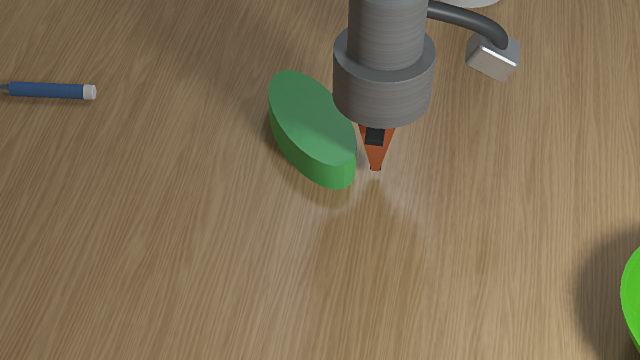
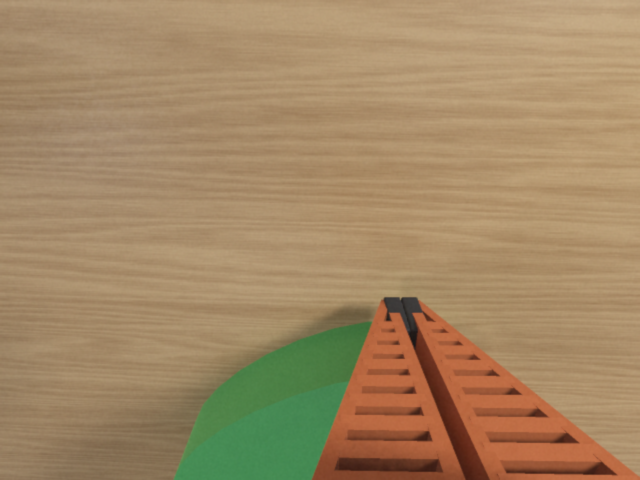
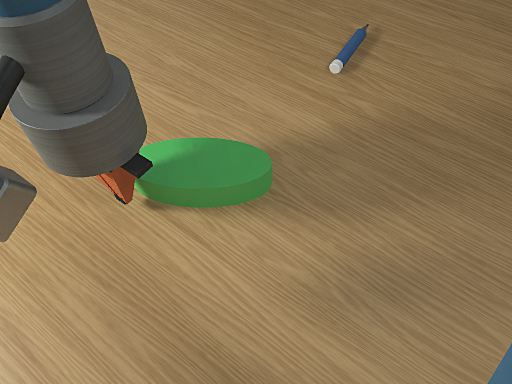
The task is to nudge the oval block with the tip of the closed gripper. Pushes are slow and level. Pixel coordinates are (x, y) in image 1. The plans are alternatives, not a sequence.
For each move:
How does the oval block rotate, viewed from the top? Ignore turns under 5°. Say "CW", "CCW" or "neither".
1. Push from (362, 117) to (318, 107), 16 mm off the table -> CCW
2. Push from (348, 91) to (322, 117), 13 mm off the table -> neither
